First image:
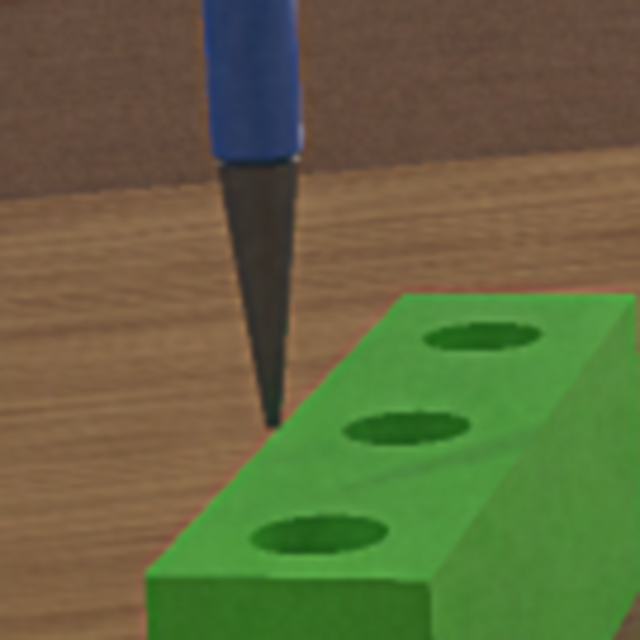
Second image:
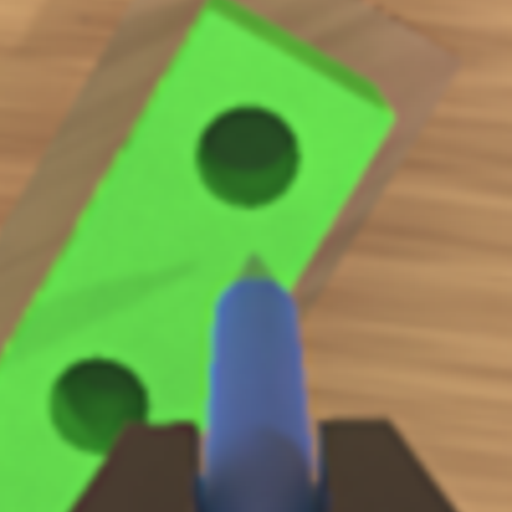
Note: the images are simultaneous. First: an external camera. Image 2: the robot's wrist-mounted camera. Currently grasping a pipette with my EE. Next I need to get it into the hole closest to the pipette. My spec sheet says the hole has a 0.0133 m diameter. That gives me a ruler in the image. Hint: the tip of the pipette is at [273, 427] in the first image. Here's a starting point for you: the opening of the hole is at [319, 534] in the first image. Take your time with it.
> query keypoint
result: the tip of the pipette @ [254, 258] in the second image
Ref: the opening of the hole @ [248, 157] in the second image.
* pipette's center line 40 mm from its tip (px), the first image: [249, 14]
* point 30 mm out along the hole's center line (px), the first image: [301, 222]
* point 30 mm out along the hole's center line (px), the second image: [248, 205]
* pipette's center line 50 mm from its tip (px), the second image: [257, 384]
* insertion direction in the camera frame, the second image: [0.04, -0.18, 0.98]
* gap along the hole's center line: 7.8 mm
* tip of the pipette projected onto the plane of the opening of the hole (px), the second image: [254, 244]
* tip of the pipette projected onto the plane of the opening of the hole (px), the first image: [277, 506]

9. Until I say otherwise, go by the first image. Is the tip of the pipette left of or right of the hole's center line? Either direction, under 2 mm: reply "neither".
left

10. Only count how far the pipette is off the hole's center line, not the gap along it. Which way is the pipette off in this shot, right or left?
It's off to the left.

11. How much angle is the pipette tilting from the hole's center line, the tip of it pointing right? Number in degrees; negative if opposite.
0

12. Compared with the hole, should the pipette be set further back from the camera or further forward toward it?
Further forward

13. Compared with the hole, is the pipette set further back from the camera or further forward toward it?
Further back

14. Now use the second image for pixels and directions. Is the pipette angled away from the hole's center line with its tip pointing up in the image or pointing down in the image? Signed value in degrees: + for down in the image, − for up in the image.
0

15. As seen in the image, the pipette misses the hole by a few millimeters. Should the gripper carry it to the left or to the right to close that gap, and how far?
To the left, 0.8 mm

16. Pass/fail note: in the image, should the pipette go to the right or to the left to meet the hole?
To the left
